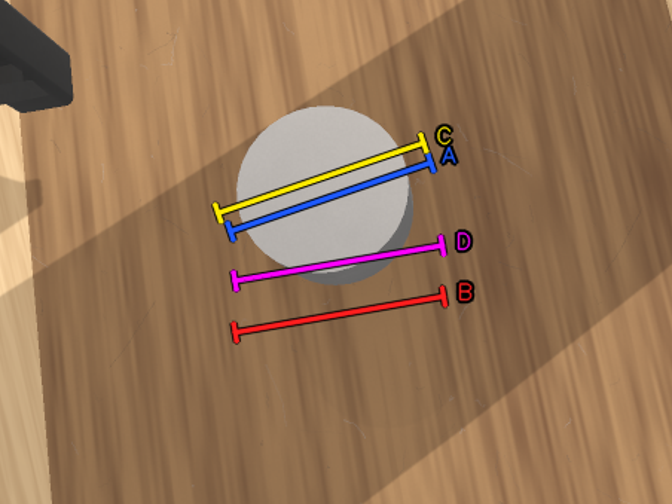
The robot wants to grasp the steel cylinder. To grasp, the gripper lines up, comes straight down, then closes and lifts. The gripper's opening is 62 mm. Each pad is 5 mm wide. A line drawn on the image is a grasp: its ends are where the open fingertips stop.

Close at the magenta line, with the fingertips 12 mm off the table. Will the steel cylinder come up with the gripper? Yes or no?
No
